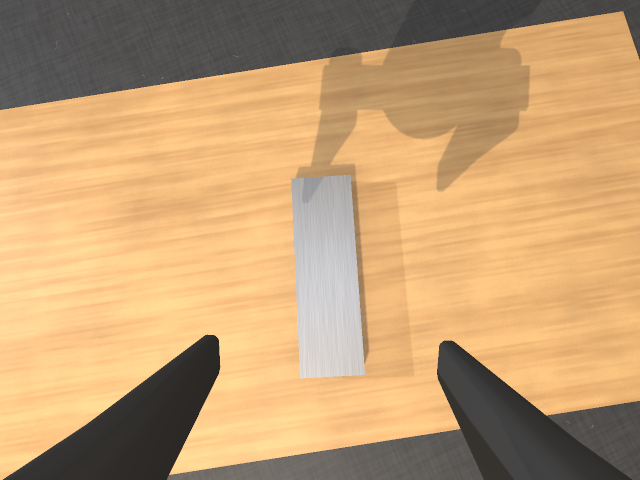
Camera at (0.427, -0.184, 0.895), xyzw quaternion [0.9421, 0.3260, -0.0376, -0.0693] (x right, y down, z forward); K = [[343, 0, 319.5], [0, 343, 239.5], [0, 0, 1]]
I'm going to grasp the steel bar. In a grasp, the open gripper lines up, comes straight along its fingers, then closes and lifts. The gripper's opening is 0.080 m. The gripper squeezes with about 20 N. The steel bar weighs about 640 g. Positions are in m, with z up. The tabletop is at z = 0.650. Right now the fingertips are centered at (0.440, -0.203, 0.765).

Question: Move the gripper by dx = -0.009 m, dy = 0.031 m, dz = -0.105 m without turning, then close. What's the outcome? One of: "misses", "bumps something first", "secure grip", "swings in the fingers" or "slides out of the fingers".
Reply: secure grip

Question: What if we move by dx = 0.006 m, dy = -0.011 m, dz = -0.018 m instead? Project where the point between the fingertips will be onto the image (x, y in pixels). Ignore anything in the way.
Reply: (322, 381)

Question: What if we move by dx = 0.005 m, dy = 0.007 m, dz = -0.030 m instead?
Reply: (346, 338)

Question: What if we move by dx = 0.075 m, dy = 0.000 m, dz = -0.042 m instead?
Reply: (456, 445)

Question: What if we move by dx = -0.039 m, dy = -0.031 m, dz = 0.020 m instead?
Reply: (167, 367)

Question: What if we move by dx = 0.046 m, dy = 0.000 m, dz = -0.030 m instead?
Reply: (411, 412)

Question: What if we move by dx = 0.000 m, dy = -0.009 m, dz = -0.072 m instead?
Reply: (318, 347)
